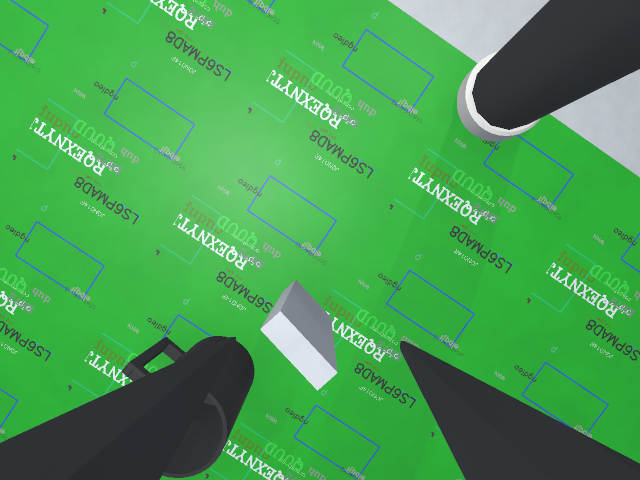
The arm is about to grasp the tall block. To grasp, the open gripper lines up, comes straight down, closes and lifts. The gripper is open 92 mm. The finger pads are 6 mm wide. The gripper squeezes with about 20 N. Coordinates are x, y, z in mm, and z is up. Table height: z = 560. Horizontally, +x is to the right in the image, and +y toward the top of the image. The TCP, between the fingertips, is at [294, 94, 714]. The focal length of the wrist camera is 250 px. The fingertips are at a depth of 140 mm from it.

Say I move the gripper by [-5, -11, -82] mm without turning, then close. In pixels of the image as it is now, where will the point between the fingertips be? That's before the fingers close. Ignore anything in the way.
[313, 313]

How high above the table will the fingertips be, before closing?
72 mm

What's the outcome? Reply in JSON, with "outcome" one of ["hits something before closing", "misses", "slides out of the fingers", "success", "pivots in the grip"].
{"outcome": "success"}

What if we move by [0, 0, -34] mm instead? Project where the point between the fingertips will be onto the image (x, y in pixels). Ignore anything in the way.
[318, 320]

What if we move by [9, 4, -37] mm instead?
[331, 314]
